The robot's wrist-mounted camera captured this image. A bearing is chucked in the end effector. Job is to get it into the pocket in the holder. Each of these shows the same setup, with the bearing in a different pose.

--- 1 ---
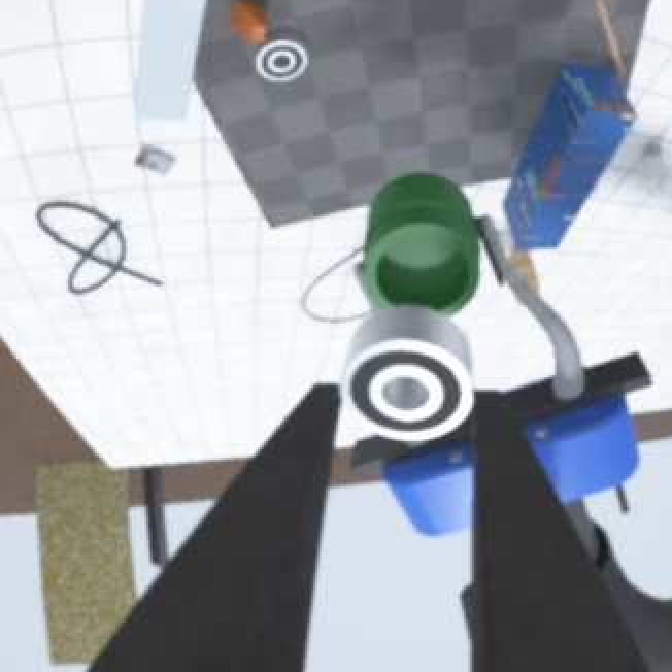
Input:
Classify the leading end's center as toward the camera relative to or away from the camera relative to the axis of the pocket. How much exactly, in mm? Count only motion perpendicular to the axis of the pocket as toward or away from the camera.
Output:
Toward, 10.5 mm
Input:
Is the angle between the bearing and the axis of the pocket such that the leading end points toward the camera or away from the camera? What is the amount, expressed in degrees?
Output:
0.0°
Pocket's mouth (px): (422, 276)
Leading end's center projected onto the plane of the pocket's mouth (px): (410, 246)

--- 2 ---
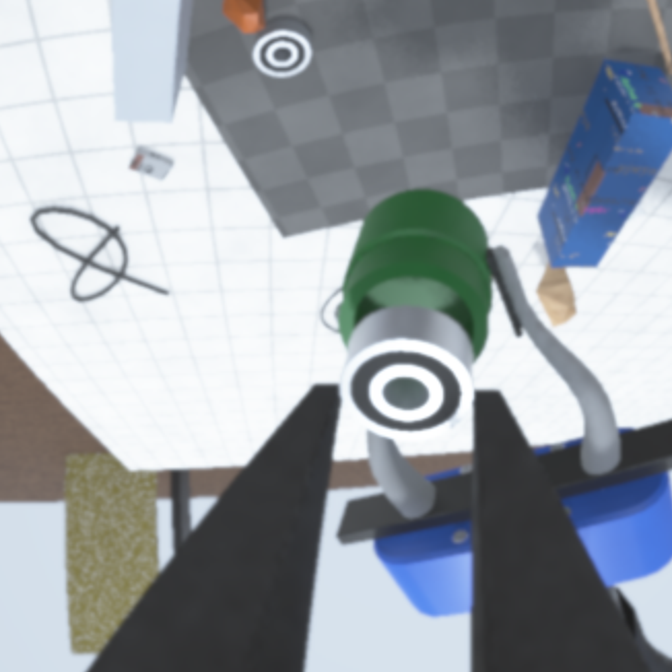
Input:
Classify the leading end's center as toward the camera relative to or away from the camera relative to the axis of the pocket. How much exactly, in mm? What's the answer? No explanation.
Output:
0.0 mm
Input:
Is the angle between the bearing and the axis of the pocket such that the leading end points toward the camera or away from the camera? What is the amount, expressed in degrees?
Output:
0.0°
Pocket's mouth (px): (413, 329)
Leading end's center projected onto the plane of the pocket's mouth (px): (413, 329)

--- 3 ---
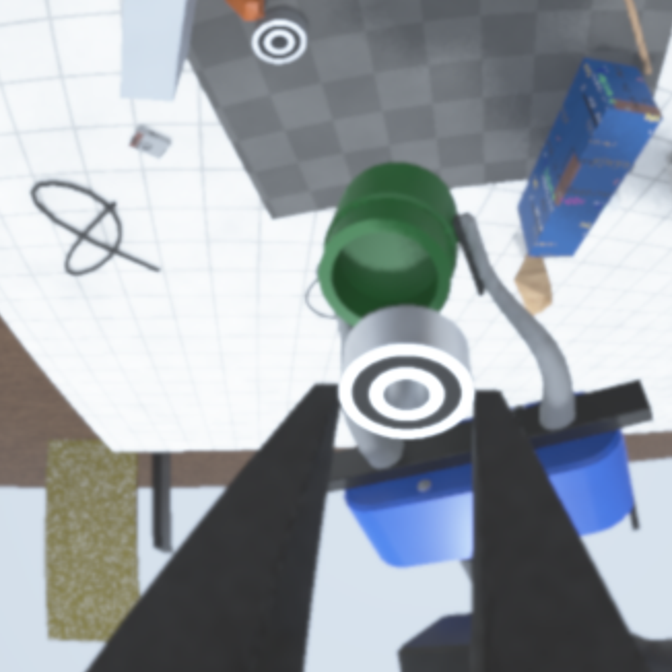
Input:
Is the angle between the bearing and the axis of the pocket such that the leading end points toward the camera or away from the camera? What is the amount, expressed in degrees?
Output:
Toward, 3.6°
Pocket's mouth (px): (384, 280)
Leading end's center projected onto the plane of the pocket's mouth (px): (416, 282)

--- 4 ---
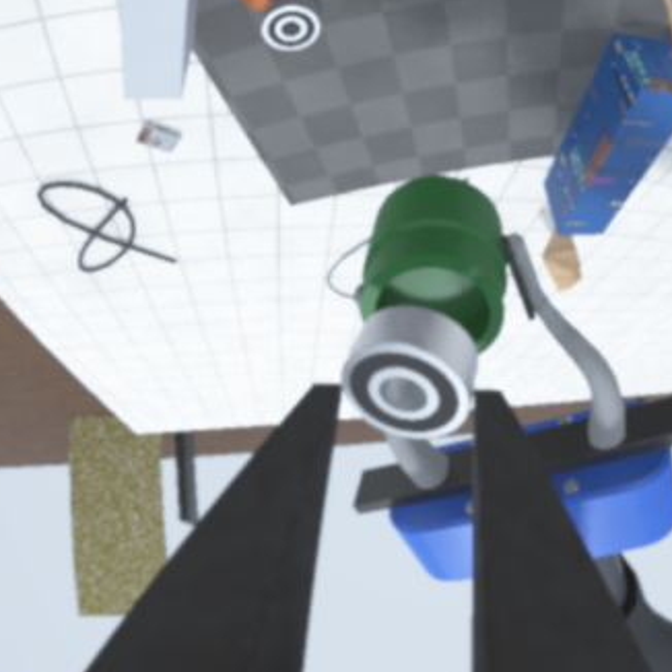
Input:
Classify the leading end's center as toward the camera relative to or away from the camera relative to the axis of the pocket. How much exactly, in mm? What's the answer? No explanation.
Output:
Toward, 2.9 mm
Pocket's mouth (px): (432, 316)
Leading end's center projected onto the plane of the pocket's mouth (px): (421, 306)

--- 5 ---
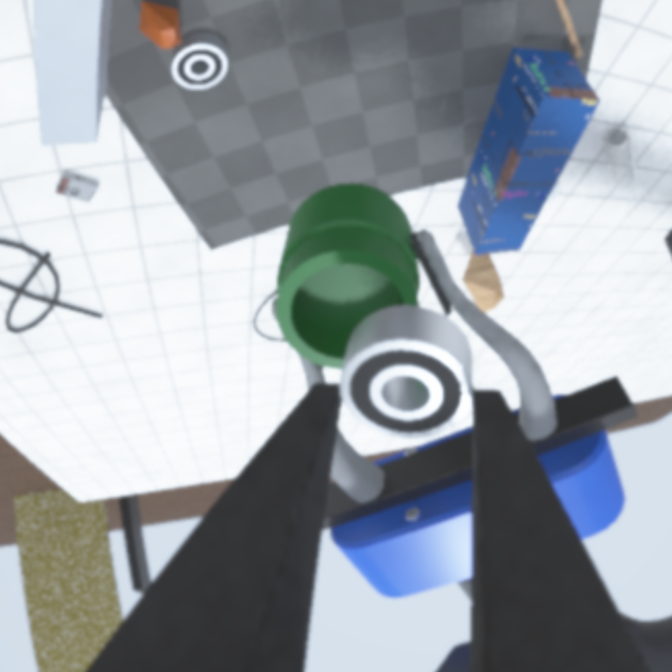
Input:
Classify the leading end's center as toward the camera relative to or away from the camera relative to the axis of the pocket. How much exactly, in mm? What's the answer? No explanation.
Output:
Toward, 0.8 mm
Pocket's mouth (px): (347, 314)
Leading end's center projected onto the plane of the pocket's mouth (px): (404, 308)

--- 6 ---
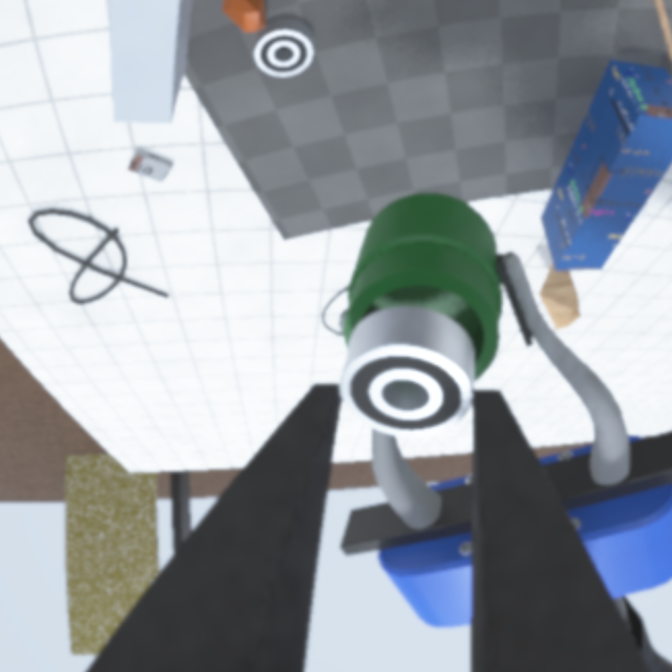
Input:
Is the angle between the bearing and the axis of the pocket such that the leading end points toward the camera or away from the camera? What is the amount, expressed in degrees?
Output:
Toward, 5.4°
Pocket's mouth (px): (421, 339)
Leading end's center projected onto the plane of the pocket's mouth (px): (413, 338)

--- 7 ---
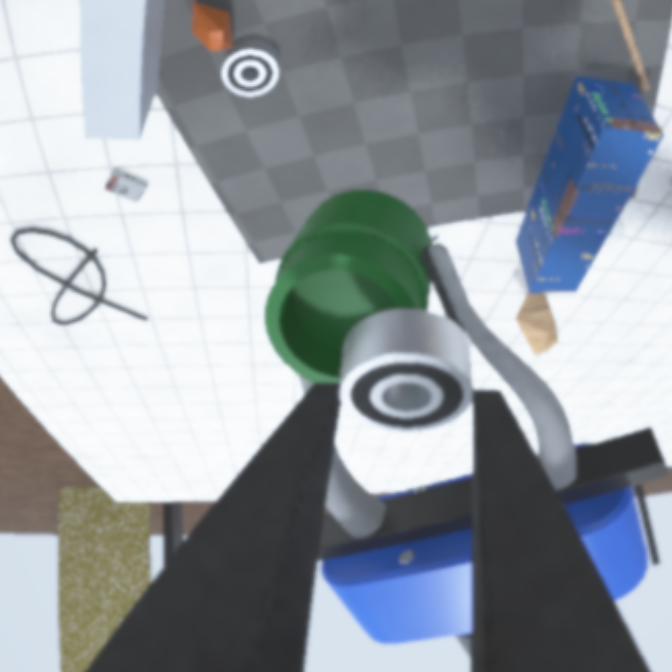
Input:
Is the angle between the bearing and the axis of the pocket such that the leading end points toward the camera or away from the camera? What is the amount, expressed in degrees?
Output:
Toward, 14.3°
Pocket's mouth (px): (340, 327)
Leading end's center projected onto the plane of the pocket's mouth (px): (408, 341)

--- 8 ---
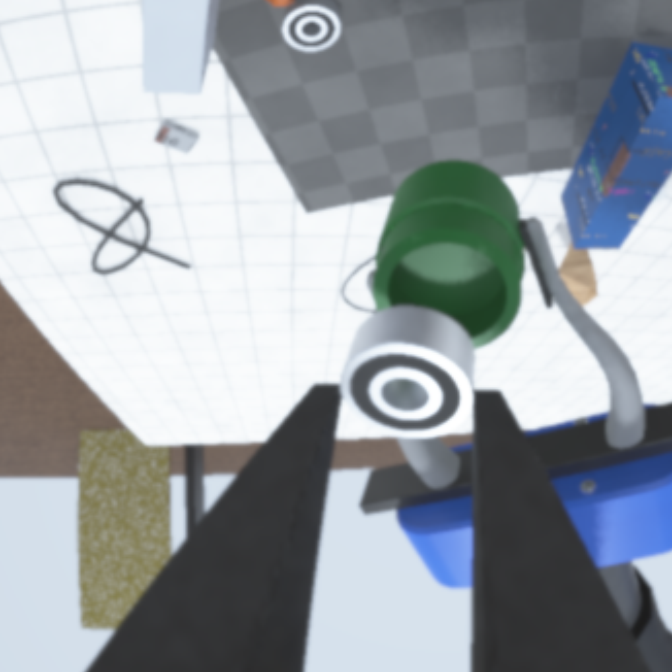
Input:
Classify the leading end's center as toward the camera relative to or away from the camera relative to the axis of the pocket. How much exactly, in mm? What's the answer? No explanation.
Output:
Away, 5.2 mm
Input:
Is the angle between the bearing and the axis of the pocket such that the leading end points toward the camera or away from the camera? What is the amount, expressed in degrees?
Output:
Toward, 2.1°
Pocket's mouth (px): (447, 295)
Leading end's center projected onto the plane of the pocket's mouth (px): (420, 310)
